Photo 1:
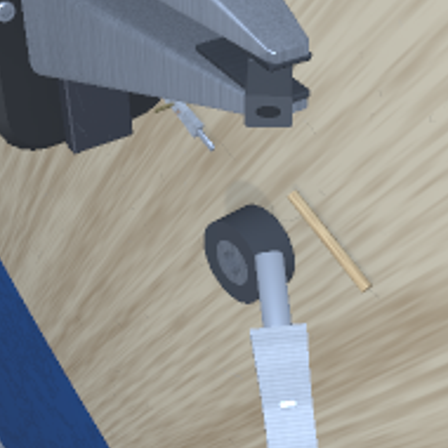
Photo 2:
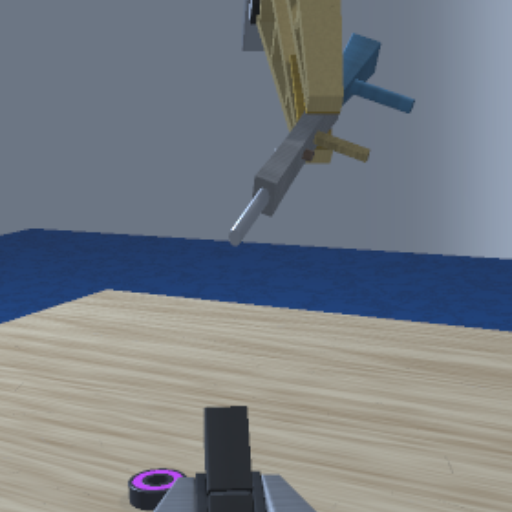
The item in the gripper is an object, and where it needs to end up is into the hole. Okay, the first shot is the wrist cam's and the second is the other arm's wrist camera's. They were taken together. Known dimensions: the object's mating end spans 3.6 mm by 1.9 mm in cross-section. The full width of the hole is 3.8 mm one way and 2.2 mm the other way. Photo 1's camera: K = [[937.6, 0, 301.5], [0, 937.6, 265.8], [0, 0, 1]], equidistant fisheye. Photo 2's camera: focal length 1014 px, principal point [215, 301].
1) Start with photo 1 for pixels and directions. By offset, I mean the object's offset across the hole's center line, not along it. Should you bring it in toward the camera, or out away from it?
In toward the camera
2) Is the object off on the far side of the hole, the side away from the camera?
Yes
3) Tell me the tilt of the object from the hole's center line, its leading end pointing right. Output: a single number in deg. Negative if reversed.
-9
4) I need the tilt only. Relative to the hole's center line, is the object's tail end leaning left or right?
Right
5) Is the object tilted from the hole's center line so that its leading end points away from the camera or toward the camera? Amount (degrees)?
29° toward
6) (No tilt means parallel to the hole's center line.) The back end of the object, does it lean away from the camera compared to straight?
Yes
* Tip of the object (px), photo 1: [268, 254]
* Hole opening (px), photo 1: [268, 111]
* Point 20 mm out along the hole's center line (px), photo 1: [263, 189]
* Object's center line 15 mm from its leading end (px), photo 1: [282, 368]
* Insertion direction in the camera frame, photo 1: [0.00, -0.65, 0.76]
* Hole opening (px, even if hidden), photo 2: [225, 419]
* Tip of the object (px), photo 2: [234, 237]
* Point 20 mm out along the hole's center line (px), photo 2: [218, 291]
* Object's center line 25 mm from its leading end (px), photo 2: [302, 141]
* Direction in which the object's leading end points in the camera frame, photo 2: [-0.45, 0.66, -0.61]
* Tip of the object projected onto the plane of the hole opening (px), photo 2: [246, 422]
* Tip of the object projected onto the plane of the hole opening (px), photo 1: [274, 128]
